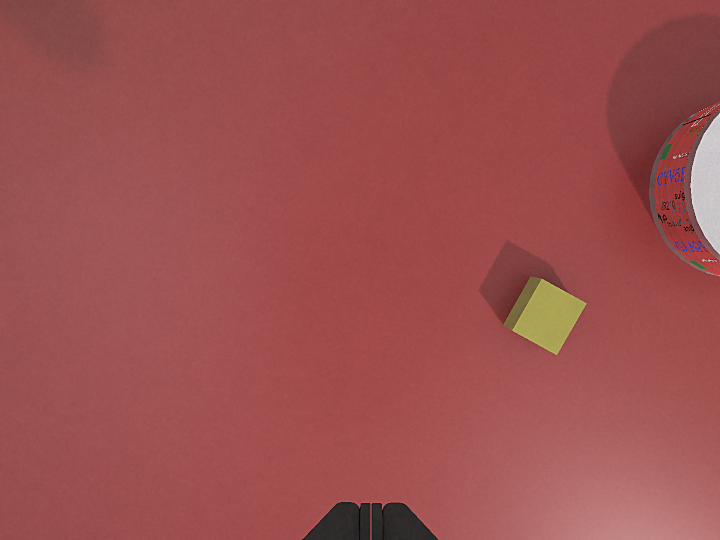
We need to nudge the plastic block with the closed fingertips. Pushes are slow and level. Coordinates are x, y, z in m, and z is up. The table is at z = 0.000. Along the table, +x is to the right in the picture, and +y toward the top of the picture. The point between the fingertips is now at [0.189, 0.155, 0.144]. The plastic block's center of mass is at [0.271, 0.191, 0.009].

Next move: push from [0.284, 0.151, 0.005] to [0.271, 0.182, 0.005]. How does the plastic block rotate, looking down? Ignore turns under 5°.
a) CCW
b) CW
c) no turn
b
